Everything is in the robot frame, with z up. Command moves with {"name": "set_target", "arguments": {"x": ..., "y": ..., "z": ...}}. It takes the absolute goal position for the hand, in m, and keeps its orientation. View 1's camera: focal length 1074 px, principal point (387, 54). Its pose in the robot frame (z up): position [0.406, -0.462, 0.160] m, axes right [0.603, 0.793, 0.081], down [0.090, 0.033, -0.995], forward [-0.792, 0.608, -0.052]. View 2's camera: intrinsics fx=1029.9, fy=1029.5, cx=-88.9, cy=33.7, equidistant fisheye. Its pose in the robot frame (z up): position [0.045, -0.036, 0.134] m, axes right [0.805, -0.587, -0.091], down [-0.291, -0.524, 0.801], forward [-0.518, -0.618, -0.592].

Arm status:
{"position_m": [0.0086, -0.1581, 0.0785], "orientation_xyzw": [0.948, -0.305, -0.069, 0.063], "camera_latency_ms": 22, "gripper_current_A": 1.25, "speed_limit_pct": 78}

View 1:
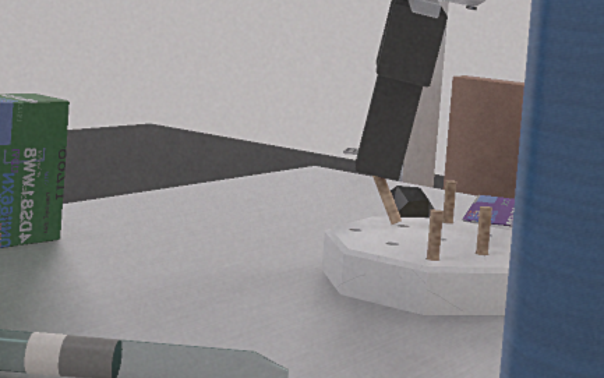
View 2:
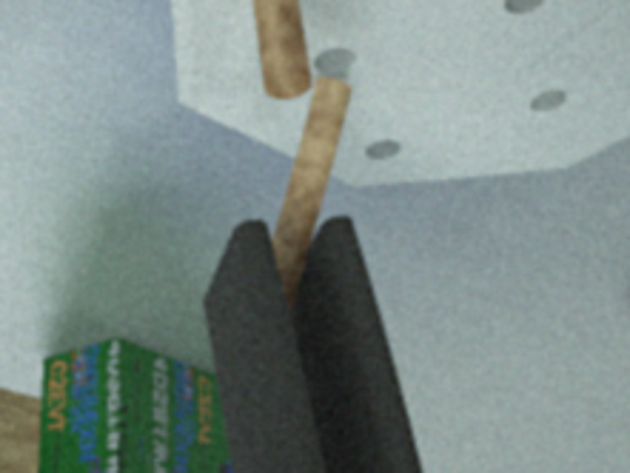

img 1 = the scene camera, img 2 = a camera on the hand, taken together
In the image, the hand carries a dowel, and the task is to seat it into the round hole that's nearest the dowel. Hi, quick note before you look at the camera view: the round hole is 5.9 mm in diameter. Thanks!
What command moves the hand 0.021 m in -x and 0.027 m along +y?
{"name": "set_target", "arguments": {"x": -0.0124, "y": -0.1311, "z": 0.0785}}
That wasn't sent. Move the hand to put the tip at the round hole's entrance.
{"name": "set_target", "arguments": {"x": 0.0098, "y": -0.1550, "z": 0.0771}}
